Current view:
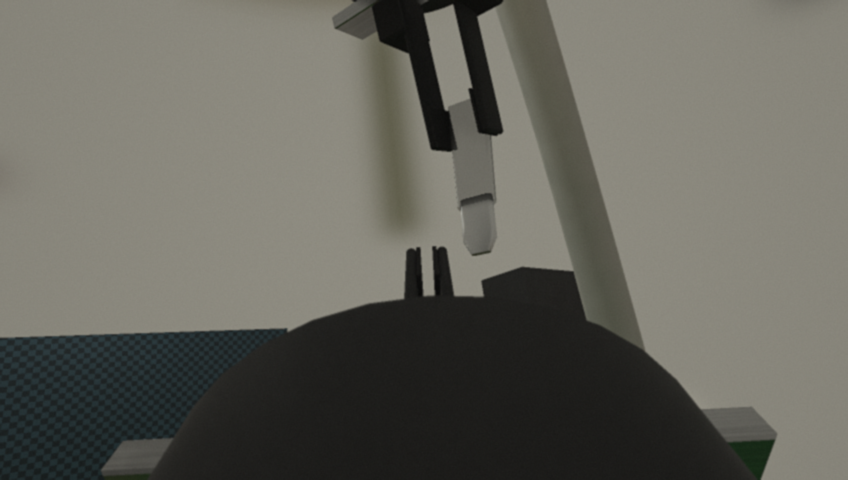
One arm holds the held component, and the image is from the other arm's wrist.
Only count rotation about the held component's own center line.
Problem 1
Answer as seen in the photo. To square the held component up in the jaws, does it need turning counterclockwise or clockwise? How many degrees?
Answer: Counterclockwise, 8.8°
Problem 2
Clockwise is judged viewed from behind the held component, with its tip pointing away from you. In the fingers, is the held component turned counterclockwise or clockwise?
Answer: Counterclockwise
